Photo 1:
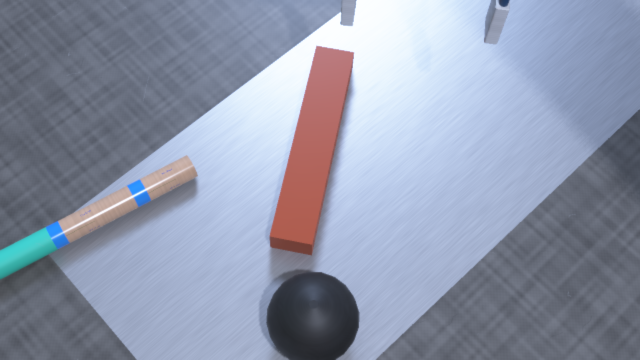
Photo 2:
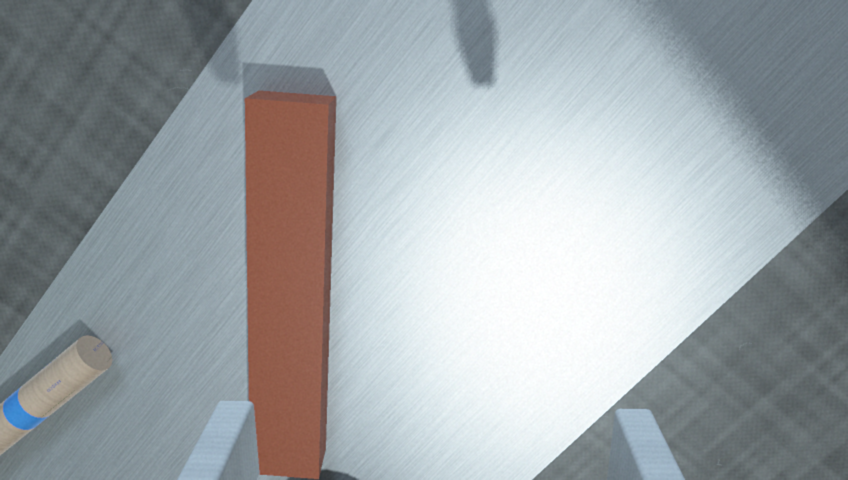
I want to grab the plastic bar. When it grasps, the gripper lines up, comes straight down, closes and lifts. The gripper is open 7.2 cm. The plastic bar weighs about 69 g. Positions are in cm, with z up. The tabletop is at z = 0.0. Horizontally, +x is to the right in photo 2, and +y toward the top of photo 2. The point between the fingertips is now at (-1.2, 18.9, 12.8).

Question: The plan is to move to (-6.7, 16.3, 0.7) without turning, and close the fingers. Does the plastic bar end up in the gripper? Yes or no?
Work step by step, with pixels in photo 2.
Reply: Open fingertips: (196, 304) and (385, 307)
Their height above the table: 0.7 cm
Way in: clear.
The fingers overlap it by 1.2 cm from their tips.
Width at the pads: 2.7 cm
Once gripped, the pads press on it head-on.
Weight: about 69 g
Center of mass: (290, 296), 0.5 cm horizontally from the middle of where it's gripped
The pads can hold that.
Answer: Yes

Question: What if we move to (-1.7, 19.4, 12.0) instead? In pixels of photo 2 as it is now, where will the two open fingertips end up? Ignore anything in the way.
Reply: (243, 398) and (581, 405)

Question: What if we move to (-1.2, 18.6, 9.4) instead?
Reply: (291, 367) and (578, 373)

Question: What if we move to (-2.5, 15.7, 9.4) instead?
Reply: (250, 464) and (522, 470)
